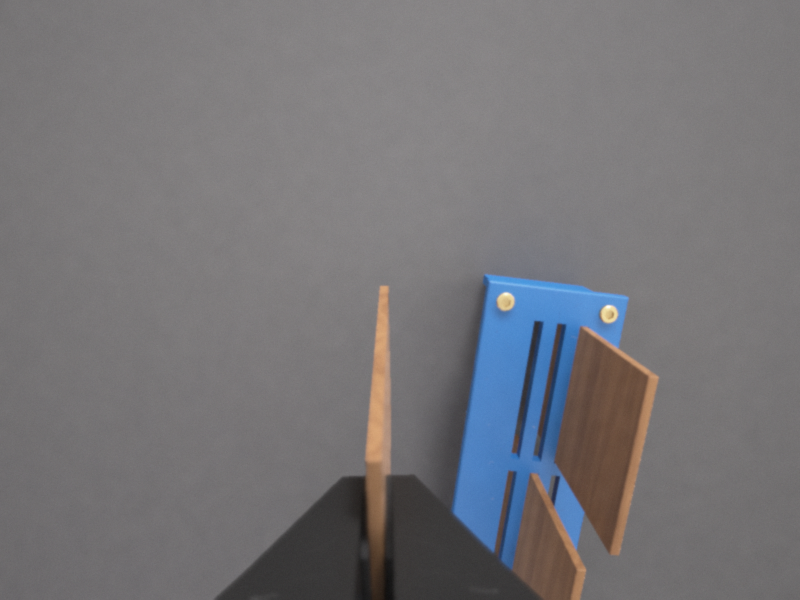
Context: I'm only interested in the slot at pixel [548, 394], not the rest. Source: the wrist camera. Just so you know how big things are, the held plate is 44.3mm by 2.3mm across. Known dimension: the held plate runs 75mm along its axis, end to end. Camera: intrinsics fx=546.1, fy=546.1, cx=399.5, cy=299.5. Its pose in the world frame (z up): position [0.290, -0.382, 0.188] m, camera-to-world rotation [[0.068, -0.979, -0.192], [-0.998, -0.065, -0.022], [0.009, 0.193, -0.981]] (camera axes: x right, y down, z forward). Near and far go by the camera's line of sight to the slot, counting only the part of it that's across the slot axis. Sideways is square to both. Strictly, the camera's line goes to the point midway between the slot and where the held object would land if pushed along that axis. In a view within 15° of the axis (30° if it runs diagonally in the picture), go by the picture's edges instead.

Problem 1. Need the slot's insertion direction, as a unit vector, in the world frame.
[0.00, 0.00, -1.00]

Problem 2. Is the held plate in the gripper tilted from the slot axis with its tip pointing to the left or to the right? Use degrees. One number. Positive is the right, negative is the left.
4

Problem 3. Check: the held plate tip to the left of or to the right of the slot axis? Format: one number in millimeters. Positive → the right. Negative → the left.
-40.5

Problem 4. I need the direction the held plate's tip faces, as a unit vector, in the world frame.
[0.17, 0.01, -0.99]

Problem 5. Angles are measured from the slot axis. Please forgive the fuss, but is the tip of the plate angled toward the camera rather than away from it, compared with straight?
Yes

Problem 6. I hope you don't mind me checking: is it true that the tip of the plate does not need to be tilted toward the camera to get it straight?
Yes

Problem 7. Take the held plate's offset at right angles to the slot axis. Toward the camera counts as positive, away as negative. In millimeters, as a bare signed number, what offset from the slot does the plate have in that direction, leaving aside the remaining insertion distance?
32.3

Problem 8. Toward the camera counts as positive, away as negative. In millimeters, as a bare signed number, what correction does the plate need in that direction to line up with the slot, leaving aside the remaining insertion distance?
-32.3

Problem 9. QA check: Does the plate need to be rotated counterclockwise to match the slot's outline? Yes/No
No

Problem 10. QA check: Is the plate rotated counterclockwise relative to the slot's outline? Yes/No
Yes

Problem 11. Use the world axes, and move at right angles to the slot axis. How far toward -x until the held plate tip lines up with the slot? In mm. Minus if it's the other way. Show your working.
Move to the right ≈ 40.5 mm, along [0.45, -0.90, 0.00]
Move further from the camera ≈ 32.3 mm, along [-0.90, -0.45, 0.00]
x: 40.5 × 0.45 + 32.3 × -0.9 = -10.8 mm
So: 10.8

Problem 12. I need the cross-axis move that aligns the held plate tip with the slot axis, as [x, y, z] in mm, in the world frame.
[-10.8, -50.7, 0.0]

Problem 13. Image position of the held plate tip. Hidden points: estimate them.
(385, 359)

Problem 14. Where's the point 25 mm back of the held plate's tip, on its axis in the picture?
(384, 406)

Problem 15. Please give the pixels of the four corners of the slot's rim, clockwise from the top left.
(557, 323), (566, 324), (540, 461), (532, 460)

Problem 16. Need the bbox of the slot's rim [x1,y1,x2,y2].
[532, 323, 566, 461]

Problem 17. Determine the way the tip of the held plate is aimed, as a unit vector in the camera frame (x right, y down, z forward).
[-0.01, -0.36, 0.93]

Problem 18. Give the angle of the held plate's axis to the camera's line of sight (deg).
27

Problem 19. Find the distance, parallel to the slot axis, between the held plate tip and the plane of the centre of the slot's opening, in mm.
9.1 mm

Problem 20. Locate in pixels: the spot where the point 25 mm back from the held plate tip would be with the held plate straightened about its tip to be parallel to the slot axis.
(384, 390)

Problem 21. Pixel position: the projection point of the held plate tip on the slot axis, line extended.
(557, 405)

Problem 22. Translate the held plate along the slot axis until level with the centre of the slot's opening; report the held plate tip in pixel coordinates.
(386, 350)
